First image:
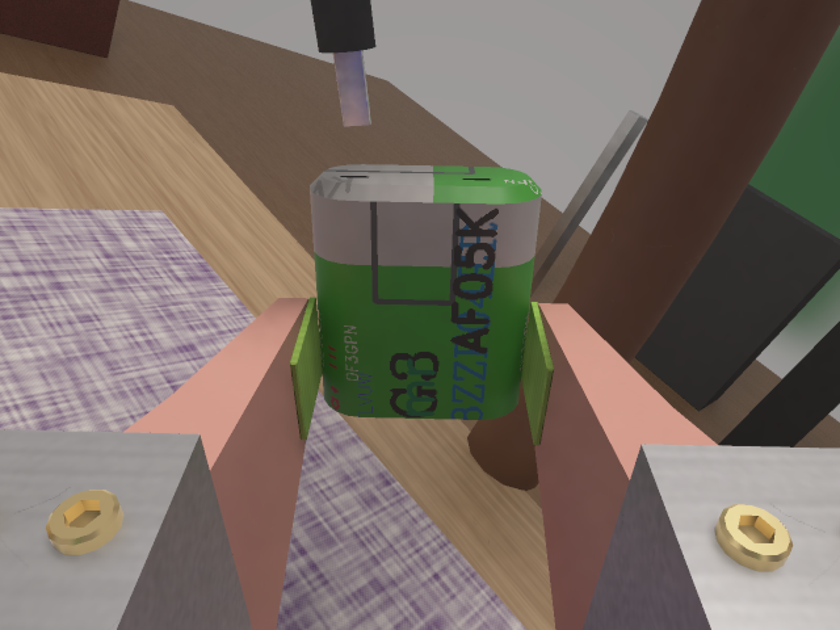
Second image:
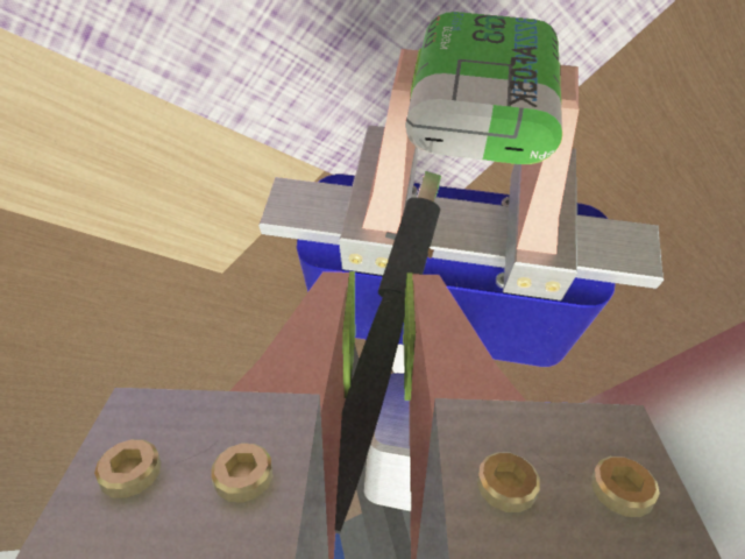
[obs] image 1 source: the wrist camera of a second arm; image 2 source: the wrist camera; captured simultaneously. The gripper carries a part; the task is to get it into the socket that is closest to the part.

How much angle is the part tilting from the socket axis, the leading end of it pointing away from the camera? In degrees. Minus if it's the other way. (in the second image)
-4
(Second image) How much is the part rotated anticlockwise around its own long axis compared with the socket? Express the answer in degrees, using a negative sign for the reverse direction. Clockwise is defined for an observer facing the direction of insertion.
-6
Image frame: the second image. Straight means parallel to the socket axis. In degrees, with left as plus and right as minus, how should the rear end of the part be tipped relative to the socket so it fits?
-6°
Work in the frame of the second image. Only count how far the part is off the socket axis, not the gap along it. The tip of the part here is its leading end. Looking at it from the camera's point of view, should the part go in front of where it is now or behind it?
front
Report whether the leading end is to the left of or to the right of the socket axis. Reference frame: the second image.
Right
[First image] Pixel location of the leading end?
[357, 125]
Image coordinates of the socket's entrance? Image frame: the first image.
[354, 176]
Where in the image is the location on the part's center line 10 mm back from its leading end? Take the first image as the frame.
[345, 37]
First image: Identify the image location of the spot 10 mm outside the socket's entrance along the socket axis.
[352, 97]
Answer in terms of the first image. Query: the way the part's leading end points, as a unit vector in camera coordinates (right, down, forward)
[0.09, 0.85, 0.52]
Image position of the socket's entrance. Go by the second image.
[433, 139]
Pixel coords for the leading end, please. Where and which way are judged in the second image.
[433, 173]
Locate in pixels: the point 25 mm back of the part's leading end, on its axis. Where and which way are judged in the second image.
[403, 274]
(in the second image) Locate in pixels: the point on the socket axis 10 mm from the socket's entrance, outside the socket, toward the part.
[428, 172]
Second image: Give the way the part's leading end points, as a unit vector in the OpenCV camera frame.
[0.27, -0.81, 0.51]
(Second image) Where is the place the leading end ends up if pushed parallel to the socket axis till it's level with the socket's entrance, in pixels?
[437, 150]
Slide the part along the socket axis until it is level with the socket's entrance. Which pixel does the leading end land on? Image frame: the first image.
[359, 182]
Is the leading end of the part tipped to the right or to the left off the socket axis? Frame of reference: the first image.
Right
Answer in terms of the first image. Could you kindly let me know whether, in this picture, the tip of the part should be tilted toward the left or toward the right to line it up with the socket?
The tip should be tilted toward the left.
